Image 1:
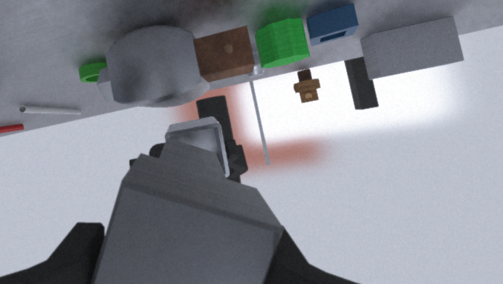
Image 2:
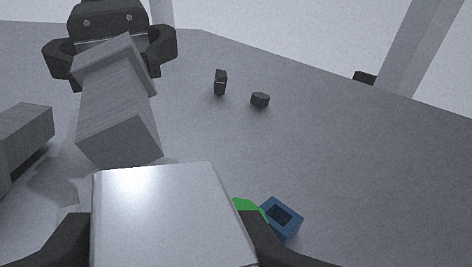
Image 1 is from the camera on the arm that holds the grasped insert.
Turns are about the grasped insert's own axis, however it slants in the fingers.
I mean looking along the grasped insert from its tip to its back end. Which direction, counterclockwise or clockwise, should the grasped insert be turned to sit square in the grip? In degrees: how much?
Clockwise, 16.3°
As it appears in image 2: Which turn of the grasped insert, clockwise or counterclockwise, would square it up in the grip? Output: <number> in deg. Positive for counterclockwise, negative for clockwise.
-16.3
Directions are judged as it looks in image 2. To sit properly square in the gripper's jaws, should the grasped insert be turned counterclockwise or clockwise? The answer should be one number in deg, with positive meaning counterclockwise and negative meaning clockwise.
-16.3
